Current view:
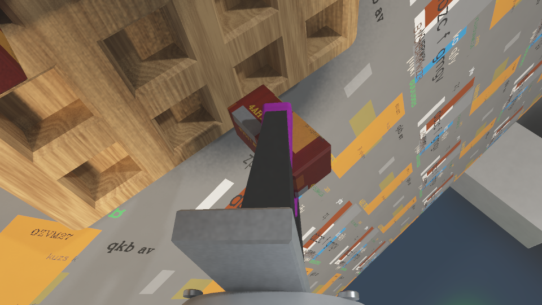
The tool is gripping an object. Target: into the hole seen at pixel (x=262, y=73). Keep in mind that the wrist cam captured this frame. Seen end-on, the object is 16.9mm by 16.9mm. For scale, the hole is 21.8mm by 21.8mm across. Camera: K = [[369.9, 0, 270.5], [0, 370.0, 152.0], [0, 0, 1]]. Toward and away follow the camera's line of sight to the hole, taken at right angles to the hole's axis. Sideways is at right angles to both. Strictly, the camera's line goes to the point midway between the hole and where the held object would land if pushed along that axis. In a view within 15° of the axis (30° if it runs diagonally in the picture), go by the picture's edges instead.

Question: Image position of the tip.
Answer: (248, 109)
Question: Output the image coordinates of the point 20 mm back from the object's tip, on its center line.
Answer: (279, 139)
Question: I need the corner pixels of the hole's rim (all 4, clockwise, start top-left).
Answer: (236, 68), (279, 41), (284, 78), (247, 103)
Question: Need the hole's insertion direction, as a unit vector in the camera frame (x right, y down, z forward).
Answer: [-0.60, -0.63, 0.49]
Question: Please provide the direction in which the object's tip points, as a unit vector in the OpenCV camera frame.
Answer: [-0.60, -0.62, 0.50]
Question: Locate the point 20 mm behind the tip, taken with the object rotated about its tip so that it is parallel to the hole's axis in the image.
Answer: (279, 139)
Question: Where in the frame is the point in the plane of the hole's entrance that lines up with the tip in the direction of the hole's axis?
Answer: (228, 89)
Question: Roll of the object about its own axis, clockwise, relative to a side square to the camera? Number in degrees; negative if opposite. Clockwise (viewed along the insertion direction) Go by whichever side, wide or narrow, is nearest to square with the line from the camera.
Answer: +18
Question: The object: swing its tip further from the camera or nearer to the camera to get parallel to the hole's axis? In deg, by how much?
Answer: 1° nearer
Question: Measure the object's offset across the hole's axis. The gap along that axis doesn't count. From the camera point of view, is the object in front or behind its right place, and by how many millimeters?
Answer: In front, 9.4 mm
